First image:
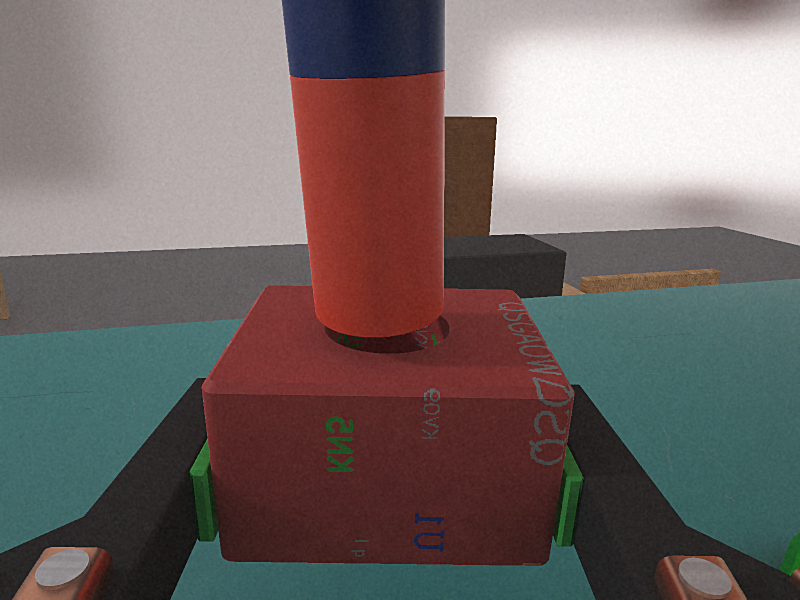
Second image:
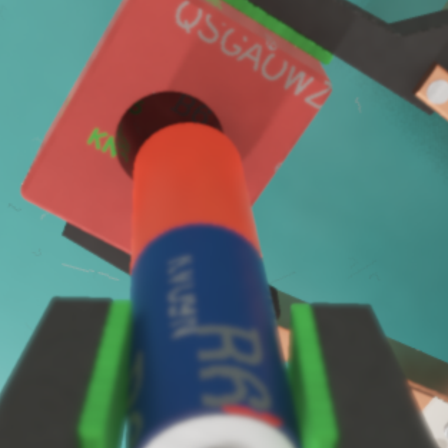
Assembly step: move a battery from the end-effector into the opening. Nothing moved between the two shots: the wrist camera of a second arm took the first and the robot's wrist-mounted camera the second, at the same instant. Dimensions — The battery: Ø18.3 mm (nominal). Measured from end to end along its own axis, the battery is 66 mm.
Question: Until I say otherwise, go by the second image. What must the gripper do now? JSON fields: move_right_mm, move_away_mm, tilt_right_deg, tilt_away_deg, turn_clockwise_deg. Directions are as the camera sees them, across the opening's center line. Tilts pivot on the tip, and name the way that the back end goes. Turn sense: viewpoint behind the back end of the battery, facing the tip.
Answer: {"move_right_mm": -3.3, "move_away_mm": -3.0, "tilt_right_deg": -3, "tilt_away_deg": -5, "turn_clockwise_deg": 0}
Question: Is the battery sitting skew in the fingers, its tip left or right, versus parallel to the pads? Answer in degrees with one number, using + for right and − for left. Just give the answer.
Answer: -5
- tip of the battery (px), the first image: x=379, y=307
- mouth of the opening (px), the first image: x=387, y=325
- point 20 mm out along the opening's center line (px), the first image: x=389, y=195
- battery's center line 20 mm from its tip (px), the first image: x=372, y=167
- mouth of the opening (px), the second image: x=169, y=143
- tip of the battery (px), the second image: x=188, y=171
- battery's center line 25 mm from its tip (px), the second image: x=195, y=253
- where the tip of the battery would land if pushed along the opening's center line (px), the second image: x=188, y=160
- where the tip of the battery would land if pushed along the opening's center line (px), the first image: x=379, y=337
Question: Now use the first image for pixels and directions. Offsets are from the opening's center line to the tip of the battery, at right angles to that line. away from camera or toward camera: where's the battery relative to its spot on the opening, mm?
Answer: toward camera, 4.3 mm
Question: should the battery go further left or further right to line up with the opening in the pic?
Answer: further right
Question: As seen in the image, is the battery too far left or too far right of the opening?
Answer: Too far left
